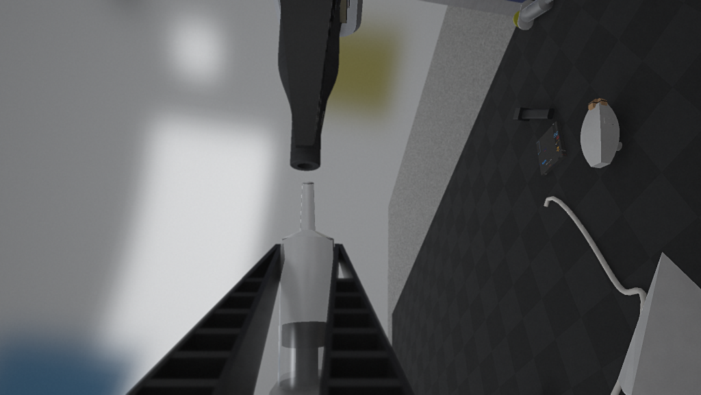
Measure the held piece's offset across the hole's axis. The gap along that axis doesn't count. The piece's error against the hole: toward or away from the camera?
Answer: Toward
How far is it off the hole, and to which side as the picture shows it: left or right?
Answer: 1.2 mm to the right
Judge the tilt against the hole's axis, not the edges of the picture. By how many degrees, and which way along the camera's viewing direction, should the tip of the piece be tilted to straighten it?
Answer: 3° away from the camera
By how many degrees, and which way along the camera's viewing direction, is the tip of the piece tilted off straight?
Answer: 3° toward the camera
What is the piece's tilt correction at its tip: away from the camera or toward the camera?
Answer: The tip needs 3° away from the camera.
